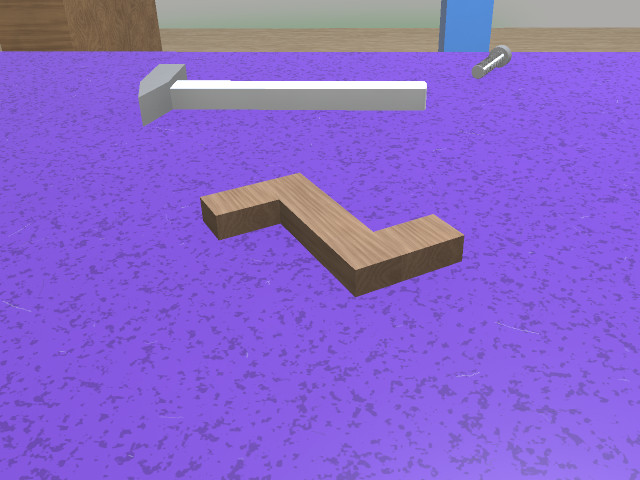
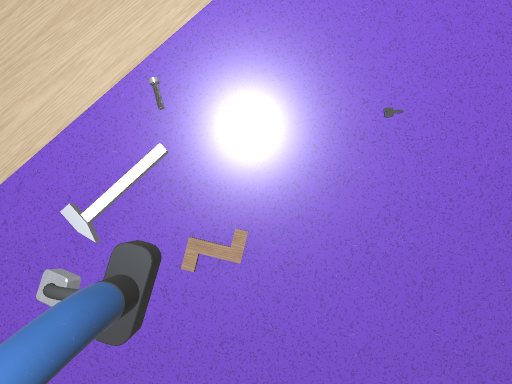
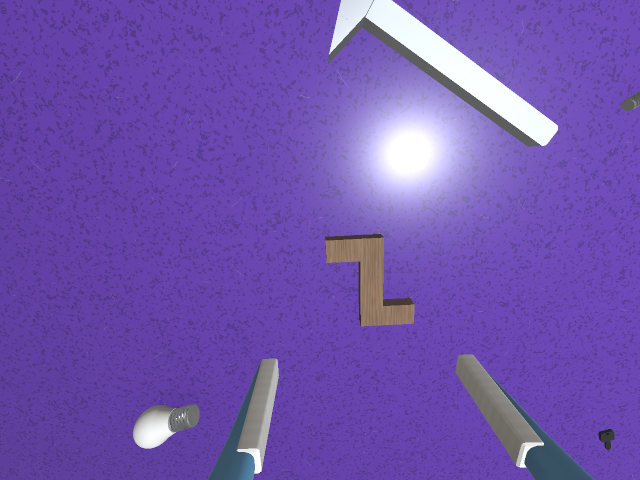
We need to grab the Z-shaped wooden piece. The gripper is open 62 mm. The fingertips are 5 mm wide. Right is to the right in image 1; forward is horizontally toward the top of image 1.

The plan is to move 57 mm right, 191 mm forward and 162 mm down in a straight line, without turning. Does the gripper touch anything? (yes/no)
no
